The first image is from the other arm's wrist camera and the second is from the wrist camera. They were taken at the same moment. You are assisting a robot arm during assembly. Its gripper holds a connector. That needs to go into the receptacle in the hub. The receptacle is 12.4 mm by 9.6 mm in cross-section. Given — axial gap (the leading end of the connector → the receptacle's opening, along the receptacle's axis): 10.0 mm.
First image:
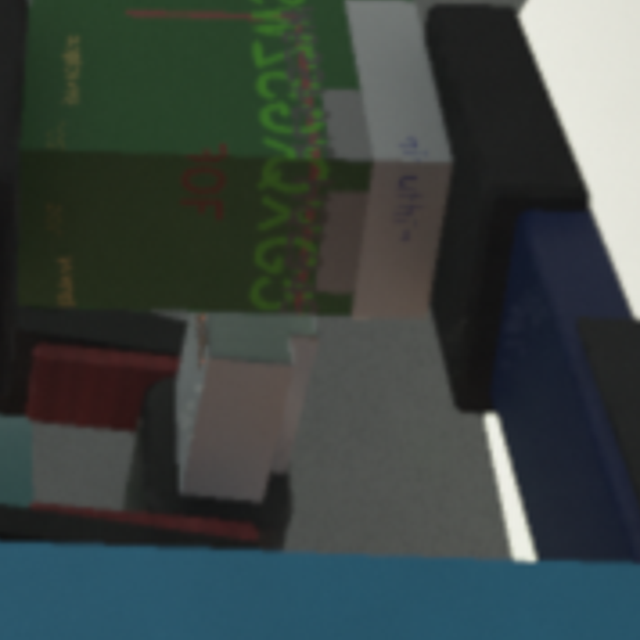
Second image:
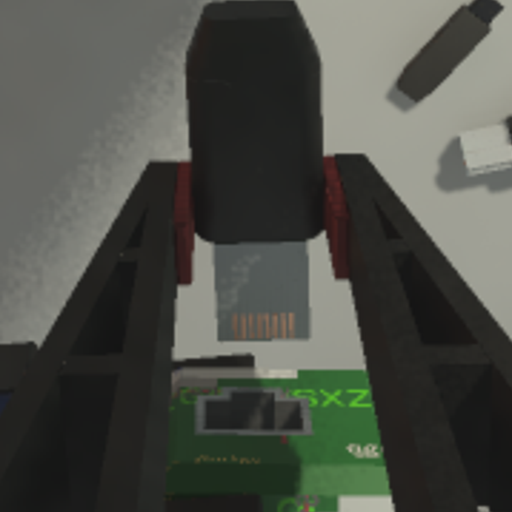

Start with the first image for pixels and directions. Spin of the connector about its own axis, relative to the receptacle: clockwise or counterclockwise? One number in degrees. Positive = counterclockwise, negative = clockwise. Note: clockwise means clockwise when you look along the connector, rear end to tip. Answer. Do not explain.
0

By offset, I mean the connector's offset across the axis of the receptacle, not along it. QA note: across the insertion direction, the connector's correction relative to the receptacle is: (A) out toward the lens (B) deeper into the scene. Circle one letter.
A

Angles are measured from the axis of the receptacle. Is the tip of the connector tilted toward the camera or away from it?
away

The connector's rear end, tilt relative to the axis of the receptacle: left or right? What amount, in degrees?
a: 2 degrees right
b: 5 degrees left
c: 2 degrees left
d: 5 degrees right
b

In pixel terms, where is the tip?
(247, 308)

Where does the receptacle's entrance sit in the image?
(203, 221)

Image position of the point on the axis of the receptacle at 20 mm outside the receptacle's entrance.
(188, 409)

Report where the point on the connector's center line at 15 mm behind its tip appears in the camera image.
(217, 445)

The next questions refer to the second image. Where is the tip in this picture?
(263, 327)

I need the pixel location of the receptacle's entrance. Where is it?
(253, 415)

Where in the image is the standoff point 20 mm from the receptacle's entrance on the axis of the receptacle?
(253, 267)

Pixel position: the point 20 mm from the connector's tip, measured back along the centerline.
(257, 185)

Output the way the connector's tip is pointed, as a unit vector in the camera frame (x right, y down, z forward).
[0.06, 0.96, 0.29]

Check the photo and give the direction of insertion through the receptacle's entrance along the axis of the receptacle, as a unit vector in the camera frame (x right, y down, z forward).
[0.01, 0.98, 0.20]

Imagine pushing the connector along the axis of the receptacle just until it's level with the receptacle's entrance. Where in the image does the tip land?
(262, 399)

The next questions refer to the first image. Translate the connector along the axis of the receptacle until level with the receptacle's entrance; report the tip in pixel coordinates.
(256, 211)
